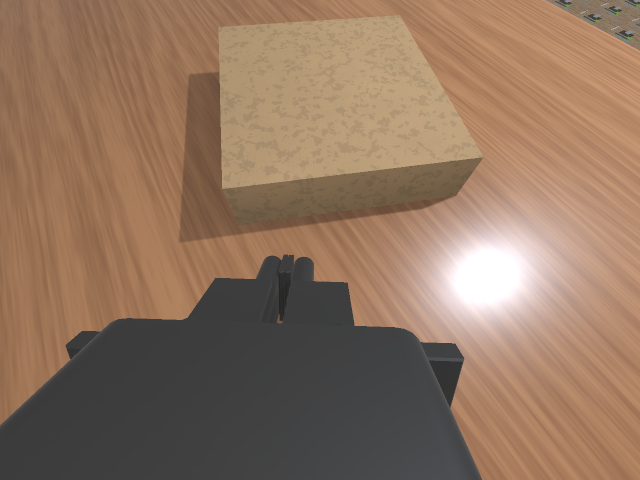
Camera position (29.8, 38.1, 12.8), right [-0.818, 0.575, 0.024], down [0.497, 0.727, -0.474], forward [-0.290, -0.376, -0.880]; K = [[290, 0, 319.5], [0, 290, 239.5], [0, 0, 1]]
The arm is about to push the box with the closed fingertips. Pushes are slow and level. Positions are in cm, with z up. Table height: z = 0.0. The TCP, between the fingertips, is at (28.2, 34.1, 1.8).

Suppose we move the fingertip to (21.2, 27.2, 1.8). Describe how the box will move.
It slides along with almost no turn.
